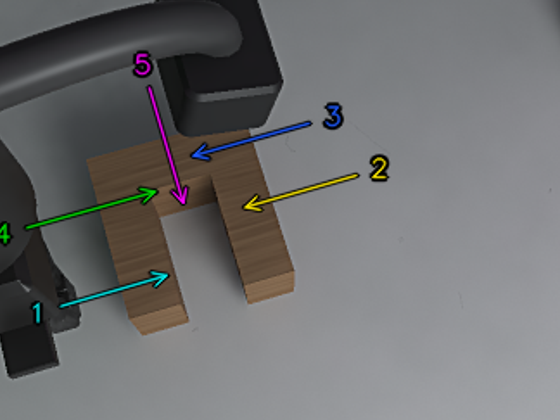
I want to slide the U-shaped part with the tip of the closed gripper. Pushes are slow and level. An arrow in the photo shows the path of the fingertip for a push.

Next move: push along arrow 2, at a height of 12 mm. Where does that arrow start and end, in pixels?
From (356, 175) to (245, 207)

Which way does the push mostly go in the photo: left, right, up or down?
left

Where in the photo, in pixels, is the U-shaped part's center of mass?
(190, 218)

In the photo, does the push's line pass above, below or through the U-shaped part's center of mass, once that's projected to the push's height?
Through it

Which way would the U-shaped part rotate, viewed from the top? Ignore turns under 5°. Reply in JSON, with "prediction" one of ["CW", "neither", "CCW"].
{"prediction": "neither"}
